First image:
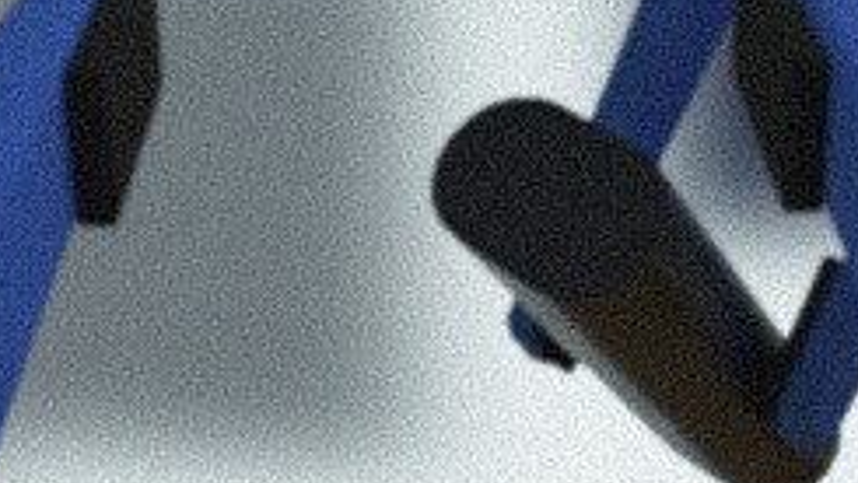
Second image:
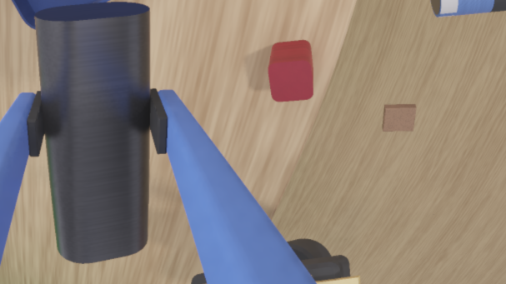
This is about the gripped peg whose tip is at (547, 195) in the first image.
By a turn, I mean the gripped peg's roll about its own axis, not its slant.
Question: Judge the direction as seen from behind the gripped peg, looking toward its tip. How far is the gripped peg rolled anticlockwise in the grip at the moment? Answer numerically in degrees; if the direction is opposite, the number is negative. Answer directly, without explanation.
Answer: 13.3
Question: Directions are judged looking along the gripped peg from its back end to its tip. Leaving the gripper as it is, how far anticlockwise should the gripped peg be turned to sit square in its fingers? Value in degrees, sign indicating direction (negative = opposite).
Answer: -13.3
